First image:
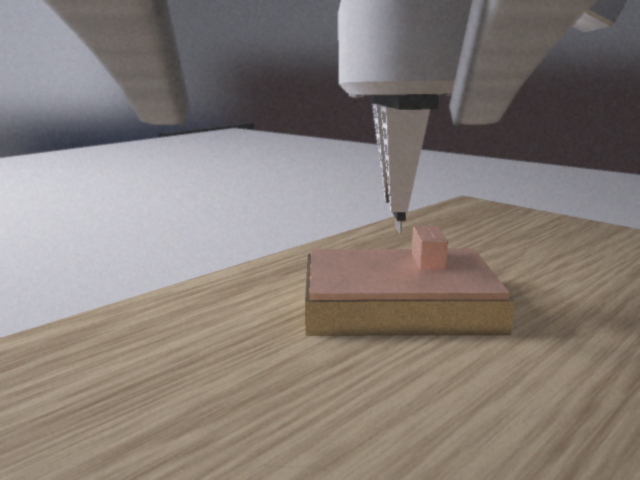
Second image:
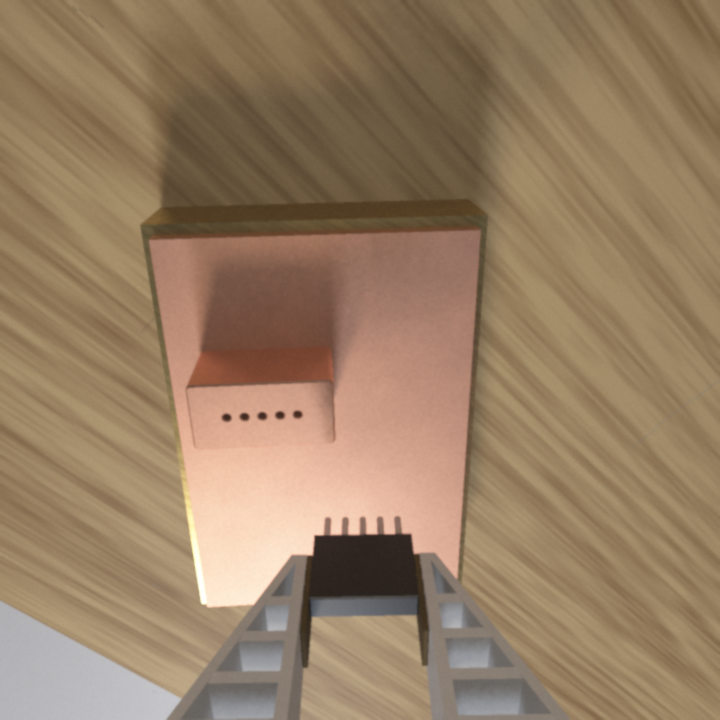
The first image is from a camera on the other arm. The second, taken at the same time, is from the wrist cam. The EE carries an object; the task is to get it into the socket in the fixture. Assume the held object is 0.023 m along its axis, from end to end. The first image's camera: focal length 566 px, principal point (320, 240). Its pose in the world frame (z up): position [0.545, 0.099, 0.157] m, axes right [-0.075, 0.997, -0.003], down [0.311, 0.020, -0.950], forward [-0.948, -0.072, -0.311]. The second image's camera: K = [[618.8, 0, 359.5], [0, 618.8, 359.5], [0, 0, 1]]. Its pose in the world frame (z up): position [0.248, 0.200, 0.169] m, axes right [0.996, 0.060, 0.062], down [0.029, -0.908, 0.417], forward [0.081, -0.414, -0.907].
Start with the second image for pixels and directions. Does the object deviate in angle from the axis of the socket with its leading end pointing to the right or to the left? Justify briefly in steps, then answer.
Leading end at (362, 519)
20 mm back along its center line: (363, 595)
If it were straight, that would be at (370, 594)
The difference has a component of 6.3 px to the left
At about 5.78 px/mm, that's 6.3 / 5.78 = 1.1 mm
Its rear end leans asin(1.1 / 20) = 3° that way, so its leading end points to the right
Answer: Right

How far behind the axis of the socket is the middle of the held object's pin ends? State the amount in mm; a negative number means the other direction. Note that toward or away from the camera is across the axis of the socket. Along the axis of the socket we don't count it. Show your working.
The second image: leading end at (362, 519), socket at (262, 416)
The first image: leading end at (398, 230), socket at (429, 233)
Let g be the gap along the axis, d the offset away from the second image's camera, and s the offset to the right in the second image
s ≈ 20.2 mm
In the second image it looks 17.5 mm out along the axis: 0.5 g + 0.85 d - 0.14 s = 17.5
In the first image it looks 0.7 mm out along the axis: 0.96 g - 0.04 d - 0.29 s = 0.7
Solving: g = 7.6 mm, d = 19.4 mm
Answer: +19.4

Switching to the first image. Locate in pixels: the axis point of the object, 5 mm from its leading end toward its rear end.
(398, 220)

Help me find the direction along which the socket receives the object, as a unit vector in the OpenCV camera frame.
[0.00, 0.95, 0.31]

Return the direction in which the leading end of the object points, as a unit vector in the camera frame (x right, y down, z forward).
[0.01, 0.97, 0.26]

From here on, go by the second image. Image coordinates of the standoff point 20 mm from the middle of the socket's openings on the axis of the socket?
(252, 475)

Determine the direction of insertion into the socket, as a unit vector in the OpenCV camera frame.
[-0.06, -0.42, 0.91]

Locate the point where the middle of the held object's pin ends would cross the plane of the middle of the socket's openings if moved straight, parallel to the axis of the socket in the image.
(360, 495)

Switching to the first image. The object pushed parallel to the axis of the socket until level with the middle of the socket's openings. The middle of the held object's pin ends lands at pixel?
(397, 244)

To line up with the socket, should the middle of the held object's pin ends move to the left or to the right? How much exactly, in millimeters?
16.8 mm right

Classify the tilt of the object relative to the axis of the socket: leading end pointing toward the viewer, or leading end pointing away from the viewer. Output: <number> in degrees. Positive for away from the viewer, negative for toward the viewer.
-3
